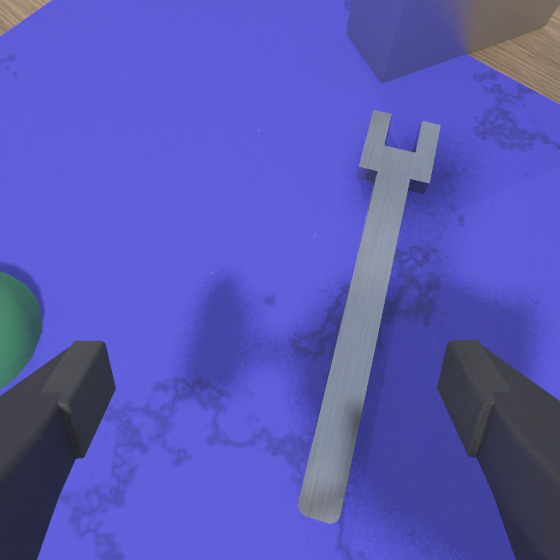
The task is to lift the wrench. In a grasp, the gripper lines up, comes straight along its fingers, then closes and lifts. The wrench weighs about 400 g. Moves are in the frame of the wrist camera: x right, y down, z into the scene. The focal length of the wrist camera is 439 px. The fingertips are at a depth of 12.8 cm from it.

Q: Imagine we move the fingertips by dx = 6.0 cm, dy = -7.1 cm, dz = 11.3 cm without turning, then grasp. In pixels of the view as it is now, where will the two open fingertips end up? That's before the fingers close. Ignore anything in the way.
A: [300, 196] and [474, 196]

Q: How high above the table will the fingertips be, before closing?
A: 1.3 cm

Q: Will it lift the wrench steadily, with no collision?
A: No.

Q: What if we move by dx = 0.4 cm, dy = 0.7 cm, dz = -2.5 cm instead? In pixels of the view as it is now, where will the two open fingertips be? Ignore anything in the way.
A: [86, 418] and [495, 417]

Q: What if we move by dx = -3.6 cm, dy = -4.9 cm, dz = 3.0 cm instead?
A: [41, 212] and [309, 212]

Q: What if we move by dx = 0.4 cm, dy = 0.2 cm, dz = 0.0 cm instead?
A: [124, 373] and [453, 372]

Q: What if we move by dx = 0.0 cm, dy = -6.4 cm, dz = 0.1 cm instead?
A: [112, 147] and [440, 148]

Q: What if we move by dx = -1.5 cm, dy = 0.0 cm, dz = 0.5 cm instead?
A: [67, 362] and [385, 362]

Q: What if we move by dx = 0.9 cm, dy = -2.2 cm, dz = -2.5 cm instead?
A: [109, 291] and [520, 291]
